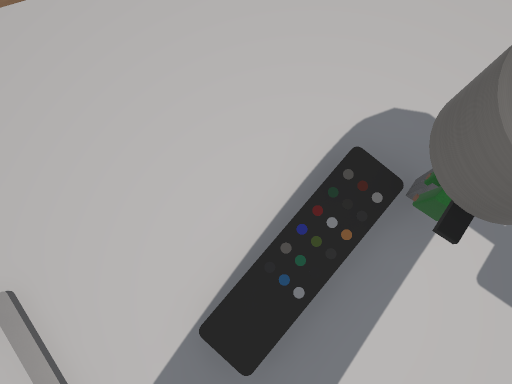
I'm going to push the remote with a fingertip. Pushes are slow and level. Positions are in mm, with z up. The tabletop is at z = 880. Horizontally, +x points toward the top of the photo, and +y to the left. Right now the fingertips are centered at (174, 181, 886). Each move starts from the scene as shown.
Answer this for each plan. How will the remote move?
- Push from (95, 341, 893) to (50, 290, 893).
It slides, and turns counterclockwise by about 30° (seen from above).
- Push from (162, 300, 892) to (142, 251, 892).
It slides, and turns clockwise by about 15° (seen from above).
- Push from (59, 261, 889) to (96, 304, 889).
It slides, and turns clockwise by about 20° (seen from above).
